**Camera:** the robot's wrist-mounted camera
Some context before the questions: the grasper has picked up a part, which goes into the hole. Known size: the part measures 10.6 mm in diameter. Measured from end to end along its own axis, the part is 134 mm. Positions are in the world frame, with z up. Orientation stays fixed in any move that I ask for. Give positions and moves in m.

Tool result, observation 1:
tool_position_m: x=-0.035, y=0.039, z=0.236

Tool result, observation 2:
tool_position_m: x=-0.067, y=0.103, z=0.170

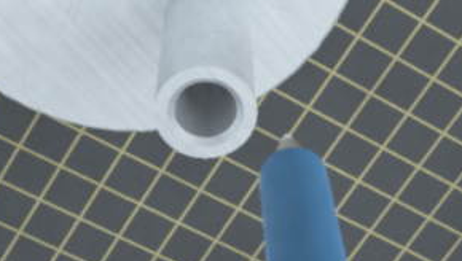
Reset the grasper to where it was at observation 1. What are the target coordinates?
x=-0.035, y=0.039, z=0.236
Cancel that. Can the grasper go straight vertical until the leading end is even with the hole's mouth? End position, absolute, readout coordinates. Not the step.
x=-0.067, y=0.103, z=0.162
